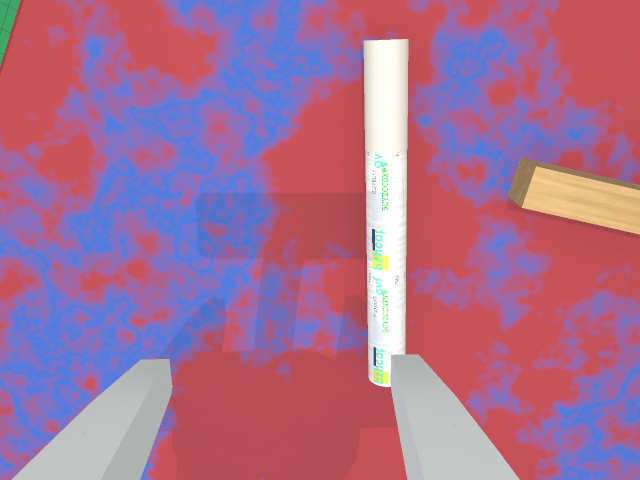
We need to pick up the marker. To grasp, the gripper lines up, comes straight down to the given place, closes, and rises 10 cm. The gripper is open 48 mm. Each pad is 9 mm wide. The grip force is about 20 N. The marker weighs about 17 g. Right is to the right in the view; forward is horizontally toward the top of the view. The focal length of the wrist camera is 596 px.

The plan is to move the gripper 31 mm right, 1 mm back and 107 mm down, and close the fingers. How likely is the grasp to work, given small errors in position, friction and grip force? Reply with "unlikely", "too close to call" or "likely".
unlikely

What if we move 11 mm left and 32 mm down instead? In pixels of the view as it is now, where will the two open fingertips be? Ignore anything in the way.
(157, 308) and (335, 305)

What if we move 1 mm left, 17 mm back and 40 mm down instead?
(204, 350) and (369, 347)

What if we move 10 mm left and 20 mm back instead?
(134, 449) and (343, 446)

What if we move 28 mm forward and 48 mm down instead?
(203, 192) and (375, 188)
